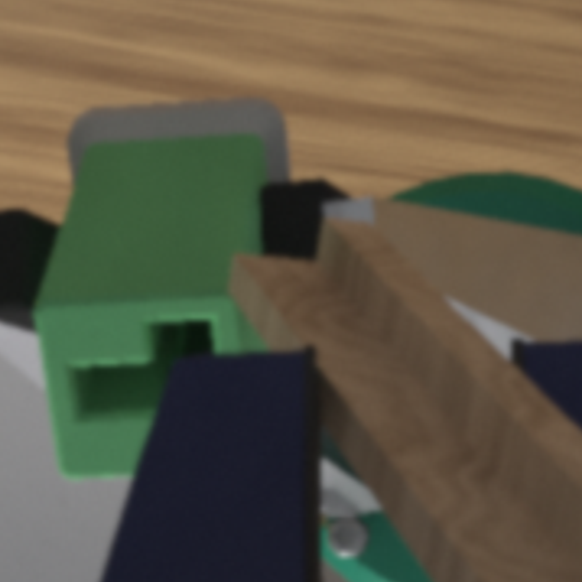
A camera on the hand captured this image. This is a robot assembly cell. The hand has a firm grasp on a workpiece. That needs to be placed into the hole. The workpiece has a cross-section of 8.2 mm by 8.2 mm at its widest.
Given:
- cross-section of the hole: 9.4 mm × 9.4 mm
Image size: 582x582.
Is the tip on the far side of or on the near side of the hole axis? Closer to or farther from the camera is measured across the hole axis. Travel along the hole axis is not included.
near side
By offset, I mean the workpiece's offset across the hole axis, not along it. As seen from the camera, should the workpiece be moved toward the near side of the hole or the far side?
far
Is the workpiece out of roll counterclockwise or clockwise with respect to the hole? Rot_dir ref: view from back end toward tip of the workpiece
clockwise
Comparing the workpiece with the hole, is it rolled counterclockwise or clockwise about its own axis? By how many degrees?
clockwise, 15 deg
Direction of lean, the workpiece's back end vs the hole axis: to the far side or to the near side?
near side
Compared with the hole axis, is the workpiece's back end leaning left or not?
no
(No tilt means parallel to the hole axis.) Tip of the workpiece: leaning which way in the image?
Left
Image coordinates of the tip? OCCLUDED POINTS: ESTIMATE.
(293, 277)
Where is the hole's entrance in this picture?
(147, 389)
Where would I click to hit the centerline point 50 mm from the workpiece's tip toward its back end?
(531, 568)
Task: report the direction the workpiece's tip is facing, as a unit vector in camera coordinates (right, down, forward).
[-0.23, -0.31, 0.92]
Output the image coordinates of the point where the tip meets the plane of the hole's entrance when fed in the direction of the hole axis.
(294, 265)
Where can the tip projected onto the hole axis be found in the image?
(144, 401)
